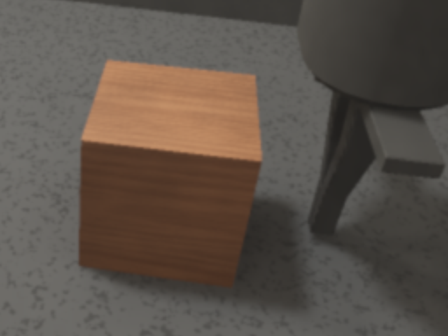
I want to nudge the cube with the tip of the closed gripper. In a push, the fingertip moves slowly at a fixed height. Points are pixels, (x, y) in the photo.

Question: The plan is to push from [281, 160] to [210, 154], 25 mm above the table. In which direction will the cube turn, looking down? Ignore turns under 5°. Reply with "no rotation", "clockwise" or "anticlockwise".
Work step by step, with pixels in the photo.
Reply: In the photo, it goes mostly left.
The center of mass is at [167, 169]. Projected to the push's height, it's at [165, 184].
The push's line passes above the center of mass.
Pushing left, above the center of mass, turns it counterclockwise.
Answer: anticlockwise
